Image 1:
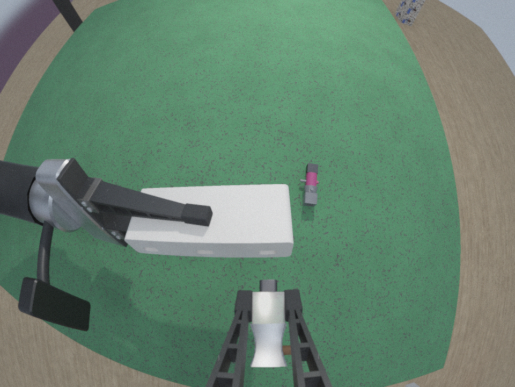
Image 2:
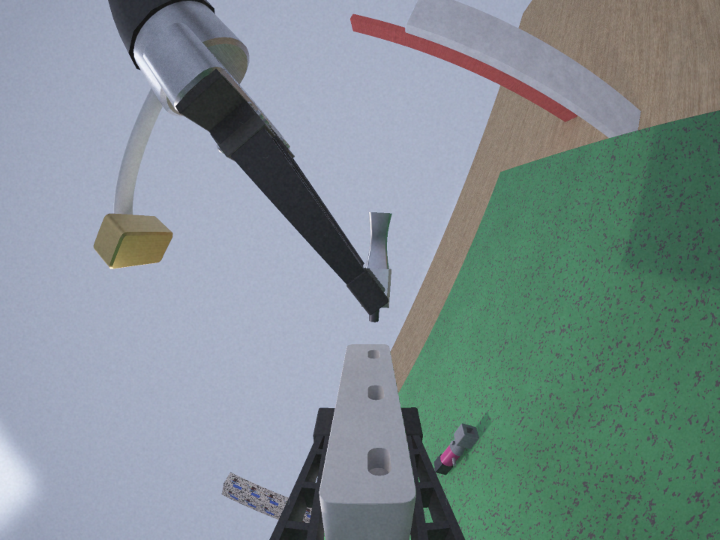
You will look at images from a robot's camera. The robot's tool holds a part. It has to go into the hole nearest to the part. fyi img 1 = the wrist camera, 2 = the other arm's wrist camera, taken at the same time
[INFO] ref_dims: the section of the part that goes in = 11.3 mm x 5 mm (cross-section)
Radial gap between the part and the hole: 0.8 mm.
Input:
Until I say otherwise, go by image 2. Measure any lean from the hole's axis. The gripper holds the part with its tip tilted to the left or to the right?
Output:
The tip is tilted to the left.
